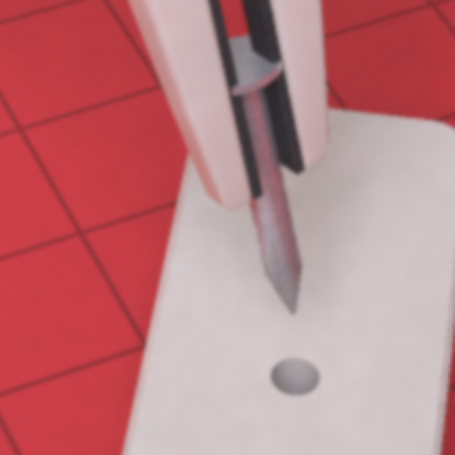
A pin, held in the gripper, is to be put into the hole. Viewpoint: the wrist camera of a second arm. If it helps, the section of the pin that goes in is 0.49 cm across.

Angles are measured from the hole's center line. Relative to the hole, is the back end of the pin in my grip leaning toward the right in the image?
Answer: No
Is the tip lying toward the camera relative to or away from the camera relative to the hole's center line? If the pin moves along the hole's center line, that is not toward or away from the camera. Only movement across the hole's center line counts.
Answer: away
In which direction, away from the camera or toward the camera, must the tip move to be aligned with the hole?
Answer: toward
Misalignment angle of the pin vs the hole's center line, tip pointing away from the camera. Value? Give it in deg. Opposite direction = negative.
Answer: -8
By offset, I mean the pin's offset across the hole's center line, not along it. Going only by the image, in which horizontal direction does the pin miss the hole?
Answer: Leftward
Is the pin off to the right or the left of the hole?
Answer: It's off to the left.
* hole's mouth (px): [295, 376]
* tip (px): [293, 312]
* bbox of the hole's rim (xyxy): [270, 357, 320, 395]
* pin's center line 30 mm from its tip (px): [251, 123]
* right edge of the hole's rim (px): [319, 379]
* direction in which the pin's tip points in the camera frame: [0.25, 0.68, 0.69]
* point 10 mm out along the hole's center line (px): [301, 327]
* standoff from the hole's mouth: 11.0 mm
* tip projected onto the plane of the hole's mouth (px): [287, 367]
